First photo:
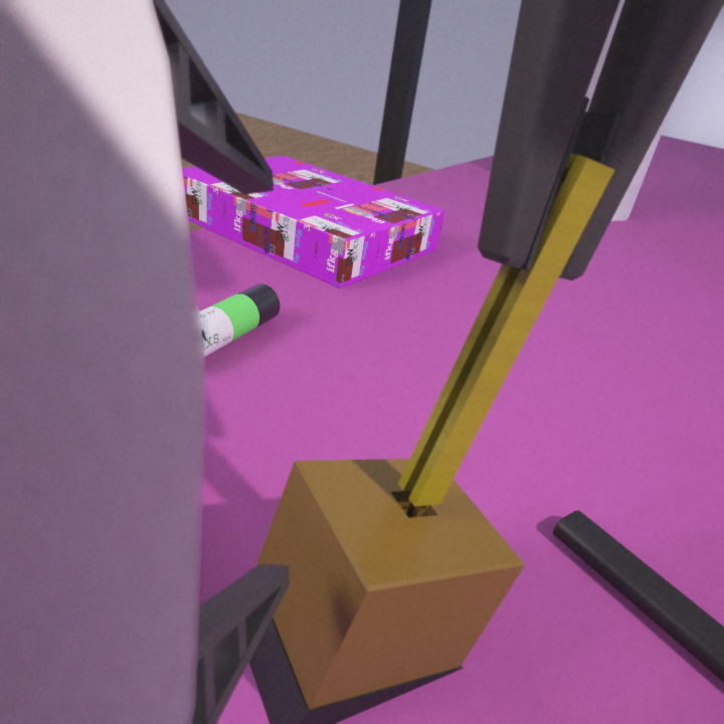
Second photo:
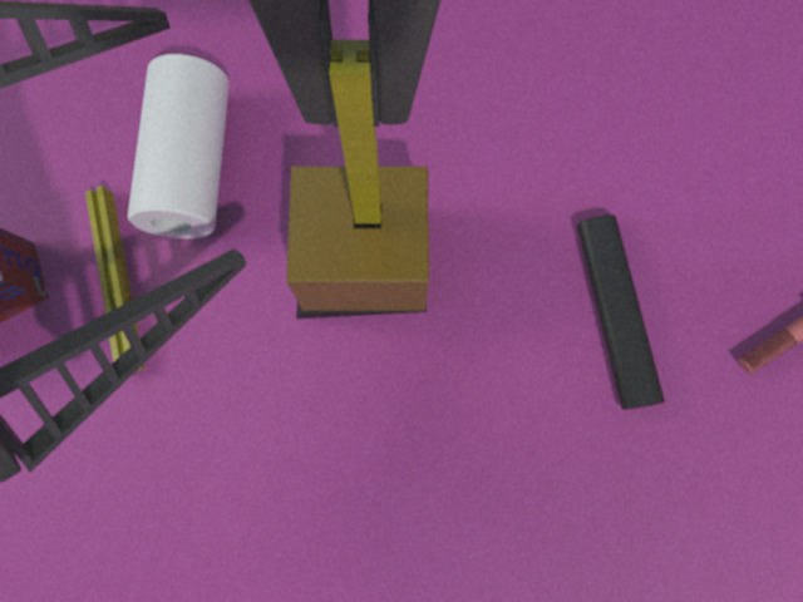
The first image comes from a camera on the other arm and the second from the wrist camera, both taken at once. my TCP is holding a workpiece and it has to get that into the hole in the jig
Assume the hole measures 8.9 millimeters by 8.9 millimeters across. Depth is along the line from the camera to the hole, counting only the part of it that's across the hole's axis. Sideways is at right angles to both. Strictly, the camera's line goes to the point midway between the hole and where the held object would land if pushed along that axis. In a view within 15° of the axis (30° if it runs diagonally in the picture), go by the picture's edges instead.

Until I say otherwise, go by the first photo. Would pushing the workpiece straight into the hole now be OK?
Yes. It's lined up and straight, so guide it straight in.
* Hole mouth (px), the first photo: (414, 503)
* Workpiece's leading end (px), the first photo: (419, 493)
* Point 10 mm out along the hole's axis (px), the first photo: (430, 470)
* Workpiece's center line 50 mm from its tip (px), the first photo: (512, 305)
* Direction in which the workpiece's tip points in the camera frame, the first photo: [-0.34, 0.85, 0.41]
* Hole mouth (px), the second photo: (367, 215)
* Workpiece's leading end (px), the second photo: (368, 211)
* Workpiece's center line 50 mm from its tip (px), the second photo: (358, 131)
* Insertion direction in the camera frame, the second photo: [0.00, 0.25, 0.97]
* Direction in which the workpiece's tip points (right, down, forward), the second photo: [0.00, 0.25, 0.97]
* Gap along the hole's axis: 2.7 mm
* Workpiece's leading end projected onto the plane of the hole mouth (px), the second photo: (368, 214)
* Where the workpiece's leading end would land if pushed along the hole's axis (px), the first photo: (414, 502)
